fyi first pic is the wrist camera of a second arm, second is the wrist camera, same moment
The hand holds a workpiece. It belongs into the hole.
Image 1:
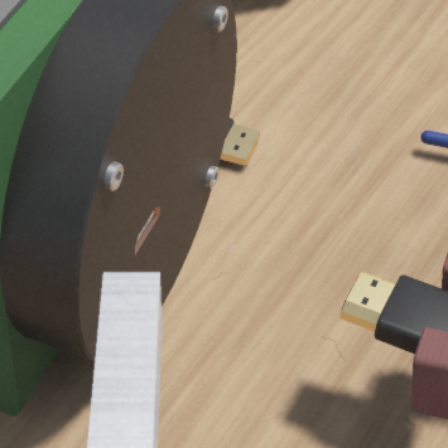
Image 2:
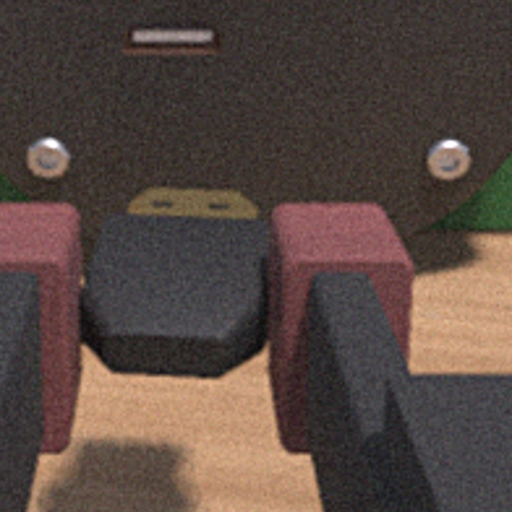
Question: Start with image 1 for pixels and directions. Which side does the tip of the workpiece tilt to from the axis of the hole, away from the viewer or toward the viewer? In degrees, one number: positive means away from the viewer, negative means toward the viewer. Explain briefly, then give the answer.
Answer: If it were straight, the workpiece would be seen about 84° from end-on
It's seen about 82° from end-on
Its tail end leans 84 - 82 = 2° toward the viewer, so its tip points away from the viewer
Answer: 2
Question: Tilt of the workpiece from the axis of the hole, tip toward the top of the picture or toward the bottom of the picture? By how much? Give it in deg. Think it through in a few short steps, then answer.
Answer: Tip at (351, 291)
20 mm back along its center line: (432, 322)
If it were straight, that would be at (433, 318)
The difference has a component of 4.6 px toward the bottom of the picture
At about 4.32 px/mm, that's 4.6 / 4.32 = 1.1 mm
Its tail end leans asin(1.1 / 20) = 3° that way, so its tip points toward the top of the picture
Answer: 3 degrees up
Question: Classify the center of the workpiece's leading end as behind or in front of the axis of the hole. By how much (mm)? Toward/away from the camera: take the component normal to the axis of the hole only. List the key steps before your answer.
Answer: Image 1: tip at (351, 291), hole at (147, 227)
Image 2: tip at (193, 207), hole at (172, 37)
Let g be the gap along the axis, d the offset away from image 1's camera, and s the offset downward in image 1
s ≈ -0.2 mm
In image 1 it looks 50.2 mm out along the axis: 0.96 g + 0.28 d = 50.2
In image 2 it looks 4.1 mm across the axis (right is positive): 0.73 d - 0.69 s = 4.1
Solving: g = 50.7 mm, d = 5.4 mm
Answer: 5.4 mm behind
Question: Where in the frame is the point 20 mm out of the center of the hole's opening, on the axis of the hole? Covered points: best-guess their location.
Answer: (224, 252)
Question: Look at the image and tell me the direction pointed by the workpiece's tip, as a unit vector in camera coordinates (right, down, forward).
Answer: [-0.90, -0.34, 0.27]
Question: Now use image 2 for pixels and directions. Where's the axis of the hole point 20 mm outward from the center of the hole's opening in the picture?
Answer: (168, 82)
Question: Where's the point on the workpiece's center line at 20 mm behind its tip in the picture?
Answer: (177, 294)
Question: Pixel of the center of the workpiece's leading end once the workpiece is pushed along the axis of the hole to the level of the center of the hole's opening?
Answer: (198, 62)
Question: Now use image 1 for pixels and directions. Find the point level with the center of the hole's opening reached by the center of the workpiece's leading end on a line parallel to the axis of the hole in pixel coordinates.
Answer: (153, 228)
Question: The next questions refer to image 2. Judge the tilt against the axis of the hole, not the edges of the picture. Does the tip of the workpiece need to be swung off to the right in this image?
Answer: No.
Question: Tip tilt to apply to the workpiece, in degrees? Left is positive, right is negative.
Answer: +4°
